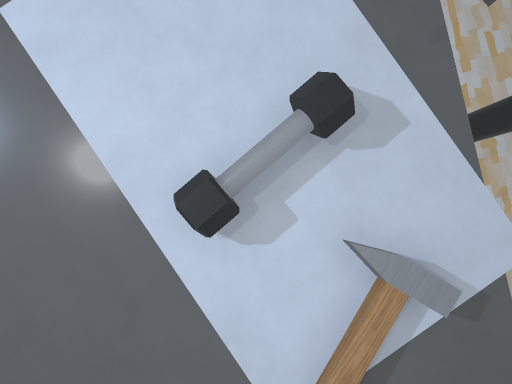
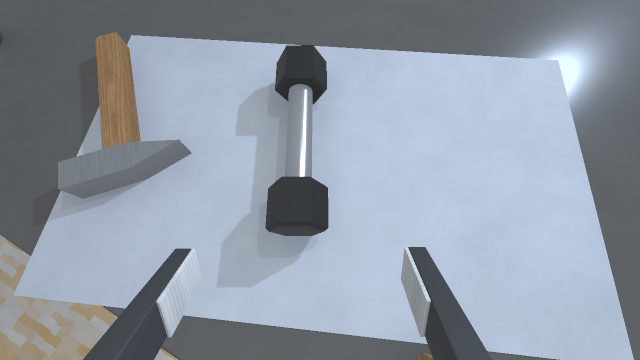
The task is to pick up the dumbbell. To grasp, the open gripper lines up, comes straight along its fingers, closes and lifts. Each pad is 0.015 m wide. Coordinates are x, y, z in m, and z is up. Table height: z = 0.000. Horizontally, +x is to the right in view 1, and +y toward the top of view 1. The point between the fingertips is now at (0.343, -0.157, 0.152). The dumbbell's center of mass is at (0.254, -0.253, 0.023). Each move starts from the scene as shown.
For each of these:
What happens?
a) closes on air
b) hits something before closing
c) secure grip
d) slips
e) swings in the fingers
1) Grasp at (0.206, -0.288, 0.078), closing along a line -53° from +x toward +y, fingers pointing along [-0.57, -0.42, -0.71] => a
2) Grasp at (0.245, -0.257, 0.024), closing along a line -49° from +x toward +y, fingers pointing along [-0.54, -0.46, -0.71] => c
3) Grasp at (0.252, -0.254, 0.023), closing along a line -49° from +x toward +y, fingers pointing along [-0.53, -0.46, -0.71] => c
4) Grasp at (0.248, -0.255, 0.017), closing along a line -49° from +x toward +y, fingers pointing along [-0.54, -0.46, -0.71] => c
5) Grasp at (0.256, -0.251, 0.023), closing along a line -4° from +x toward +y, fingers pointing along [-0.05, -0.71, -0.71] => b
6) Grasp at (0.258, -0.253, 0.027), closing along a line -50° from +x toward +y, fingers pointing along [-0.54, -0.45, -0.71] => c
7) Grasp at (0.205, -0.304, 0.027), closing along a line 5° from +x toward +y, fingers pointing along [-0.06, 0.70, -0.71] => d
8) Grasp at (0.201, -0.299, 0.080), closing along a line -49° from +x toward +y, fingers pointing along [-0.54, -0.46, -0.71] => a
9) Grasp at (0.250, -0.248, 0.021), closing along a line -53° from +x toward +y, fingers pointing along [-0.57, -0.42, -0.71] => c
